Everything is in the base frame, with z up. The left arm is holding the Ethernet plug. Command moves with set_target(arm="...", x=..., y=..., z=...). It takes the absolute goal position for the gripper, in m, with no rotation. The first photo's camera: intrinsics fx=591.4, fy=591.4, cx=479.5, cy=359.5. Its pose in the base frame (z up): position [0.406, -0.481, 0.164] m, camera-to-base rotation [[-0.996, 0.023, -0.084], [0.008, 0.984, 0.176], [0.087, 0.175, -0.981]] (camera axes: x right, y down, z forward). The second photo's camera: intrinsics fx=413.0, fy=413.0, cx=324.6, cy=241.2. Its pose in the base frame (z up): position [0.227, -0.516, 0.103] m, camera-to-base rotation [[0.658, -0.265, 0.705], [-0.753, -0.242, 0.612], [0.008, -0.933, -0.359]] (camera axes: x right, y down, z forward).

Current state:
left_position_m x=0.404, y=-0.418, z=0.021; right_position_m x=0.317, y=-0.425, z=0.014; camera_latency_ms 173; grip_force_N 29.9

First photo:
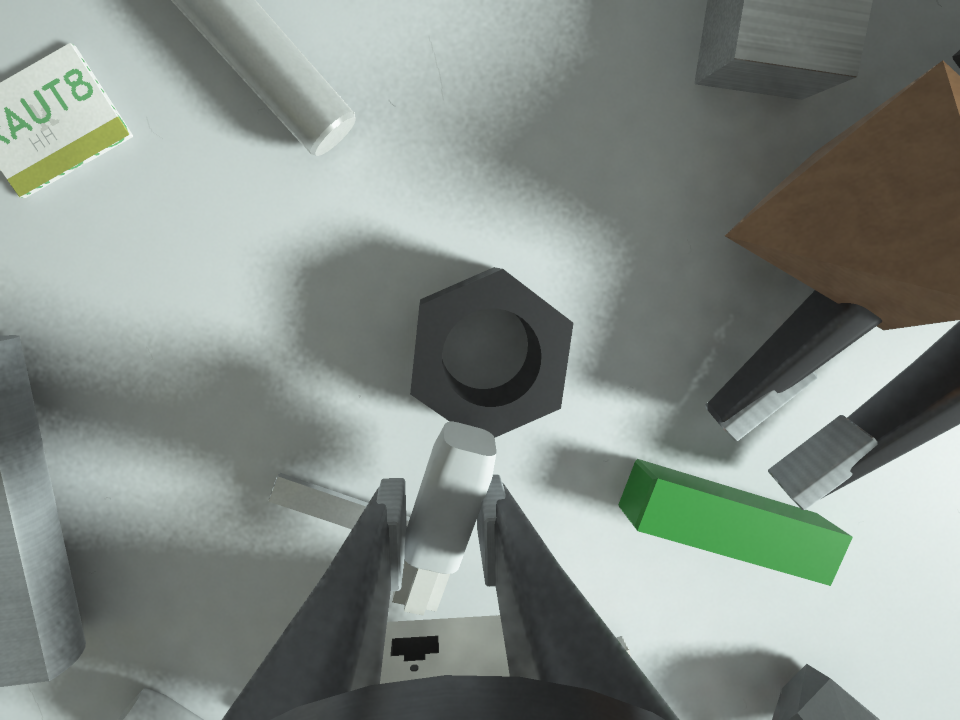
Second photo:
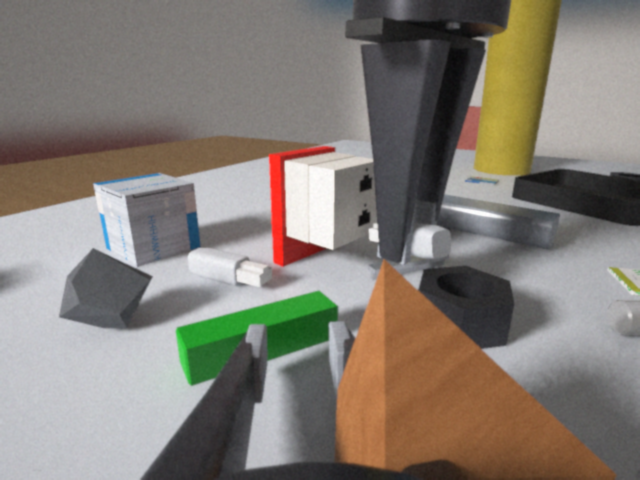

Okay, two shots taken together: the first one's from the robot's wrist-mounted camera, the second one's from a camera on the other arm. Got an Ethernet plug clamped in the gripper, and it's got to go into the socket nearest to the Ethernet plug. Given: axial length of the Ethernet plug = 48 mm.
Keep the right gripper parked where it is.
set_target(arm="right", x=0.317, y=-0.425, z=0.014)

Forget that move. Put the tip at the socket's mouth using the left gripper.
set_target(arm="left", x=0.404, y=-0.409, z=0.027)
